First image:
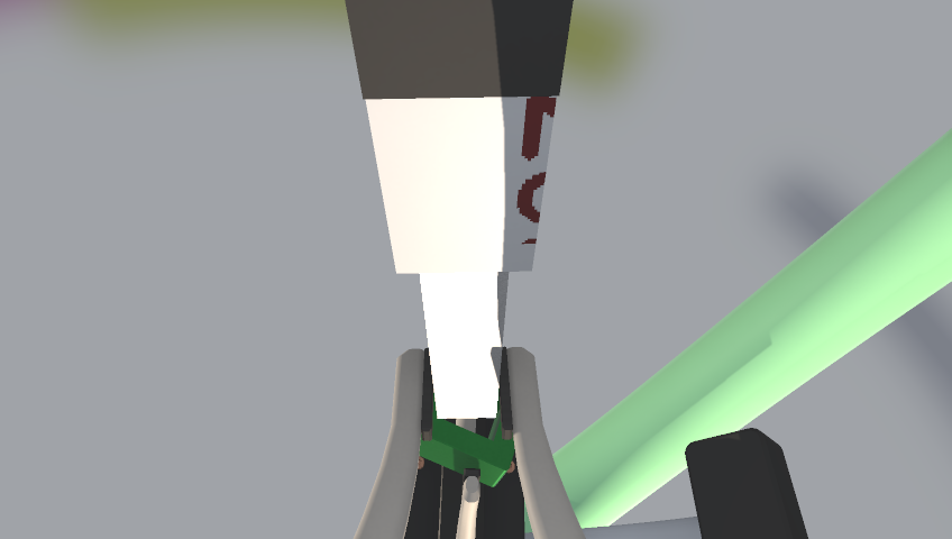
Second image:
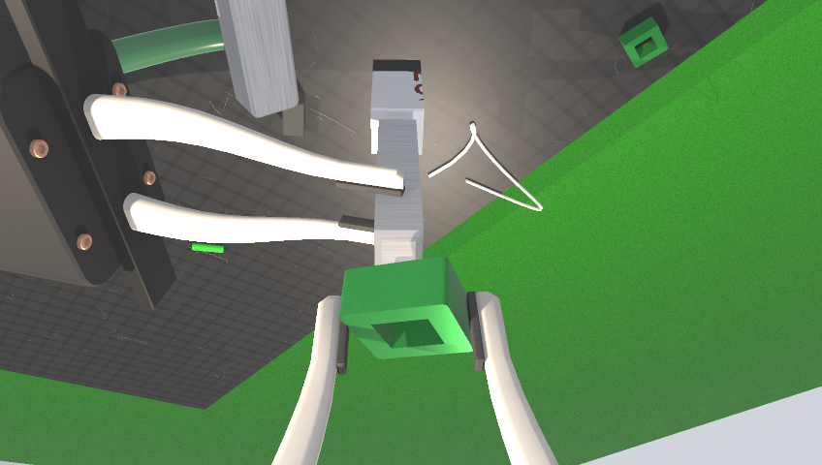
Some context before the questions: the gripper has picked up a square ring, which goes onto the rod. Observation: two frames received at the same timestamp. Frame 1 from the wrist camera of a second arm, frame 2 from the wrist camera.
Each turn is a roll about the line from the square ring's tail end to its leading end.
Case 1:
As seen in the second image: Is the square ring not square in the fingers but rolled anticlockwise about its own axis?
yes
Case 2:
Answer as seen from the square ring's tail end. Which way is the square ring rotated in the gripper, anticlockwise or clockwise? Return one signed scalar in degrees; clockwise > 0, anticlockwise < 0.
-18
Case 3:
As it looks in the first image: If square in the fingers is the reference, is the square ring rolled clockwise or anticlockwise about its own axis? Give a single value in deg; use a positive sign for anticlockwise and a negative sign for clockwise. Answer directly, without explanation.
-18
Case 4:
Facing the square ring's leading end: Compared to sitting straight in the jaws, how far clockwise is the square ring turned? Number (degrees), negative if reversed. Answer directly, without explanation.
18
